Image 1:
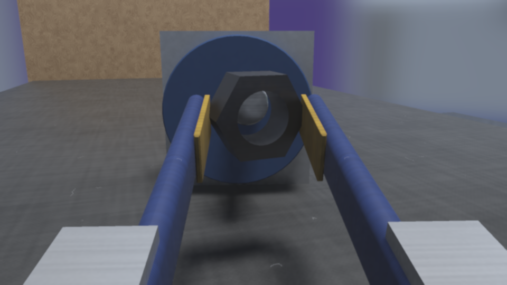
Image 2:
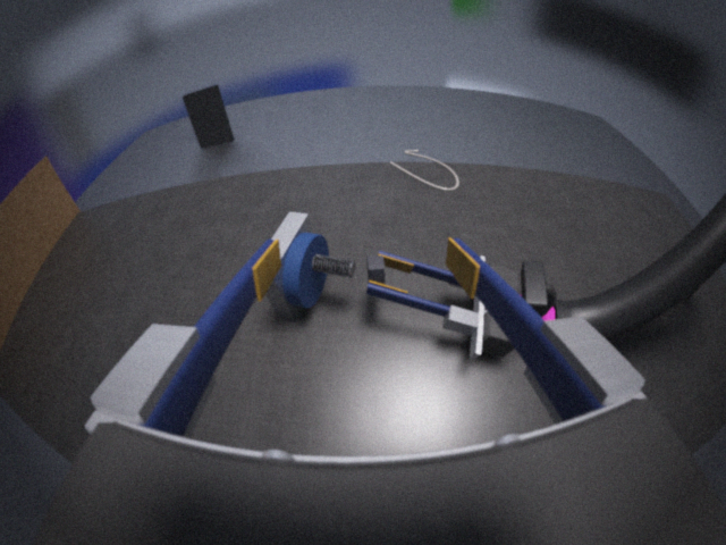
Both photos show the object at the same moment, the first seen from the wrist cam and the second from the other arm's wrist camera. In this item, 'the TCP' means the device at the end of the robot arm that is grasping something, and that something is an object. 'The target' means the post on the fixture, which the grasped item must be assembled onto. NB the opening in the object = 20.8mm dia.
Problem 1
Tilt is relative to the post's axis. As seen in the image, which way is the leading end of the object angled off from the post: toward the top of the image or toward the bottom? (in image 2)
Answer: bottom
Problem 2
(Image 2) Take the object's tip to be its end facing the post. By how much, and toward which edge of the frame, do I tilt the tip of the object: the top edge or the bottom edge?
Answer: 14° toward the top edge
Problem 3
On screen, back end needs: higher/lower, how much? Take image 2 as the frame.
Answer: Lower, 14°
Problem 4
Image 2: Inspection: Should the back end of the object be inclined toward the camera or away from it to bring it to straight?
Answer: The back end should be inclined 13° toward the camera.
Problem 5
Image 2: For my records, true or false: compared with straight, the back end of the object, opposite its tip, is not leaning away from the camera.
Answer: False
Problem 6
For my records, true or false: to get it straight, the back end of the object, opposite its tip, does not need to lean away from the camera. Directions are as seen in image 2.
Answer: True
